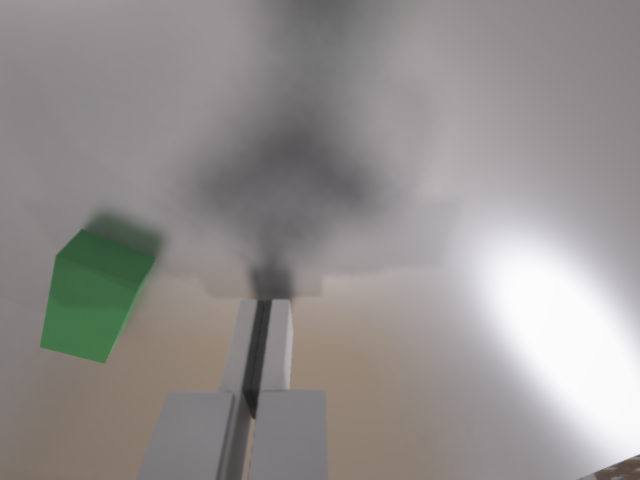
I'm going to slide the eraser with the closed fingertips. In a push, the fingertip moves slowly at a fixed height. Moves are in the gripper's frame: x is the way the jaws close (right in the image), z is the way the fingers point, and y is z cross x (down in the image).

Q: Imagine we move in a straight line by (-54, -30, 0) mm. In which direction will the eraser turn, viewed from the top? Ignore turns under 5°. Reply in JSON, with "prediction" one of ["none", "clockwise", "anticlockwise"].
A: {"prediction": "anticlockwise"}

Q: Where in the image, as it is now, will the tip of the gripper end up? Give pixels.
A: (64, 255)
